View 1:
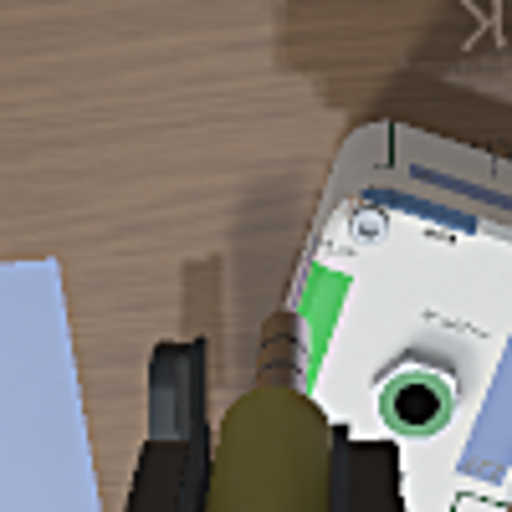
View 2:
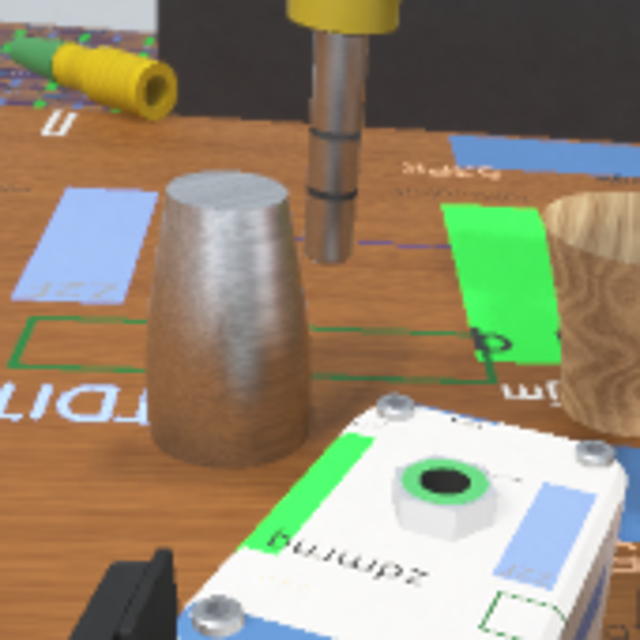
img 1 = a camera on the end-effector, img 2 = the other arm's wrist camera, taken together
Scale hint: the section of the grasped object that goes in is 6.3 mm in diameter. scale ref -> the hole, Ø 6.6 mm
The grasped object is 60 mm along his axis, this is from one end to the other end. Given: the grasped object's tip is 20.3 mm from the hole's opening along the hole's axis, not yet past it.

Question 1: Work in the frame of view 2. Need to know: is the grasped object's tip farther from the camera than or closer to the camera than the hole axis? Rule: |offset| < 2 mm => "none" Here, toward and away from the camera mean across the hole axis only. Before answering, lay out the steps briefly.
View 2: tip at [327, 259], hole at [445, 481]
View 1: tip at [285, 329], hole at [416, 404]
Let g be the gap along the axis, d the offset away from view 2's camera, and s the offset to the right in view 2
s ≈ -16.6 mm
In view 2 it looks 27.3 mm out along the axis: 0.86 g + 0.51 d + 0.03 s = 27.3
In view 1 it looks -9.7 mm out along the axis: 0.43 g - 0.9 d = -9.7
Solving: g = 20.2 mm, d = 20.4 mm
Answer: Farther
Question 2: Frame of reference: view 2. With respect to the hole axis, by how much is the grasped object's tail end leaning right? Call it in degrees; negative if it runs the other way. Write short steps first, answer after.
Tip at [327, 259]
20 mm back along its center line: [337, 104]
If it were straight, that would be at [332, 103]
The difference has a component of 5.7 px right
At about 8.3 px/mm, that's 5.7 / 8.3 = 0.7 mm
Its tail end leans asin(0.7 / 20) = 2° that way, so its tip points left
Answer: 2
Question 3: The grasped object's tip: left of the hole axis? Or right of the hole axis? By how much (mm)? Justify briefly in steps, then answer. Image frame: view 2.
Tip at [327, 259], hole at [445, 481]
Gap along the axis ≈ 20.3 mm
Pushed straight in, it lands at [322, 398]
Its miss has a component of 126.7 px left
Scale that way ≈ 7.63 px/mm
Offset = 126.7 / 7.63 = 16.6 mm
Answer: Left, 16.6 mm
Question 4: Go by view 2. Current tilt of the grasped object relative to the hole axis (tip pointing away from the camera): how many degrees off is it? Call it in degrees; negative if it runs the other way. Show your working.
Tip at [327, 259]
20 mm back along its center line: [337, 104]
If it were straight, that would be at [332, 103]
The difference has a component of 0.8 px closer to the camera
At about 2.26 px/mm, that's 0.8 / 2.26 = 0.4 mm
Its tail end leans asin(0.4 / 20) = 1° that way, so its tip points farther from the camera
Answer: 1
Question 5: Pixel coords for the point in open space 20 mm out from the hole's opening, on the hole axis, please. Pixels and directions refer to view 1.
[416, 468]
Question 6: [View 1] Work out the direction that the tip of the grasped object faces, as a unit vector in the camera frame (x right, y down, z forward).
[-0.01, -0.42, 0.91]
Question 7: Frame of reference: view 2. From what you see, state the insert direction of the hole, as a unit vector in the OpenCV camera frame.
[-0.09, 0.85, 0.52]
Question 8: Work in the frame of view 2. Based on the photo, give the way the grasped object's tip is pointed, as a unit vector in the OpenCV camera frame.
[-0.12, 0.84, 0.53]
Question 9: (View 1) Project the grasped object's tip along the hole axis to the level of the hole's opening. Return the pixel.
[296, 273]
